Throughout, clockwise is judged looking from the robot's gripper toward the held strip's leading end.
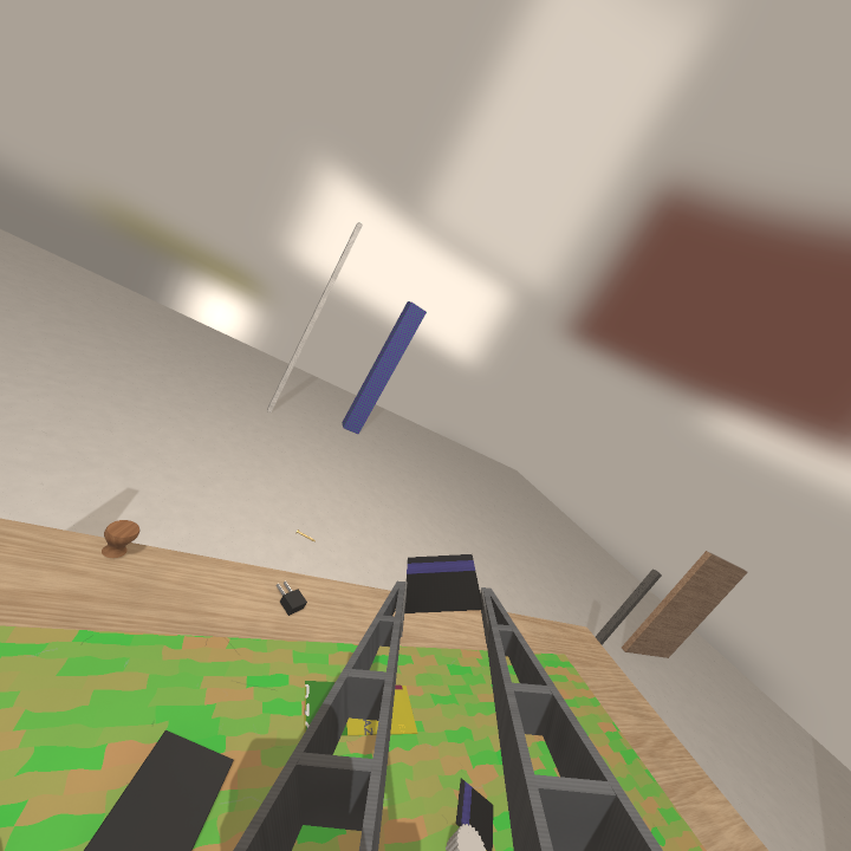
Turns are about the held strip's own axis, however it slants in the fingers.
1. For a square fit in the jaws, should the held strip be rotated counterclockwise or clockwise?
clockwise

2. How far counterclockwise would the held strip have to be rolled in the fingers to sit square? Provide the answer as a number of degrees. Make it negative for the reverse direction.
-6.9
